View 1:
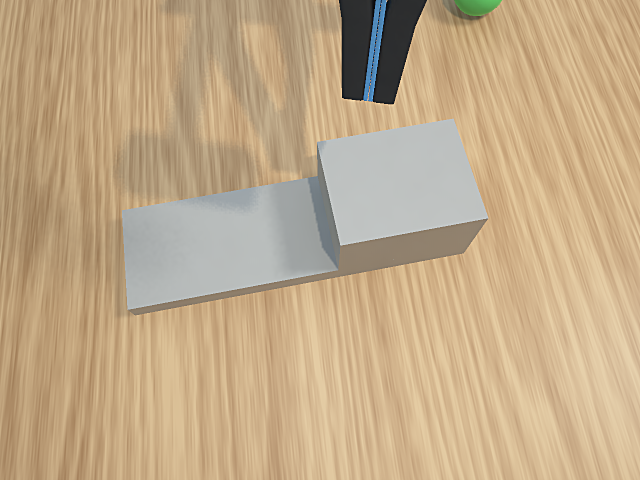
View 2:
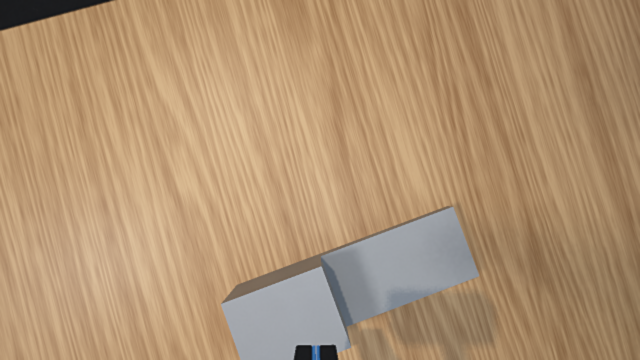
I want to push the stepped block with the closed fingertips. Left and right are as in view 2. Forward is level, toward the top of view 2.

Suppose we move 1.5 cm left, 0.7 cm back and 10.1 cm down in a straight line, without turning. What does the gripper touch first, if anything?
The stepped block
